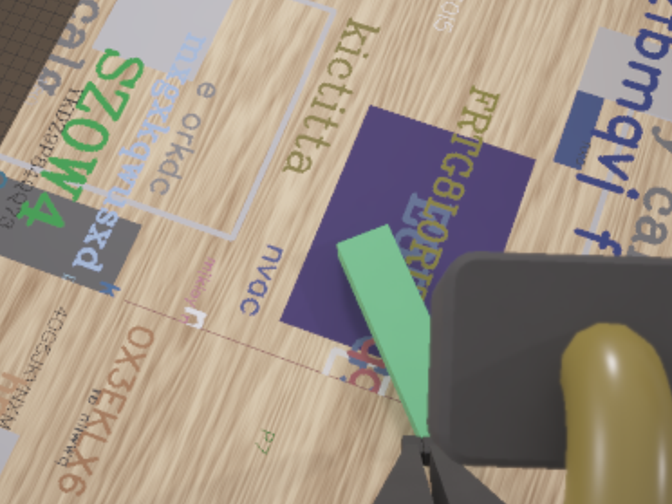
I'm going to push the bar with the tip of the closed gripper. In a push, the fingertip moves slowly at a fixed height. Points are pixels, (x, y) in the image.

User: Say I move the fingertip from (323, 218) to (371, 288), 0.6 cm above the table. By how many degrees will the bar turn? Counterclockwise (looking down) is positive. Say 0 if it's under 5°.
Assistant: 0
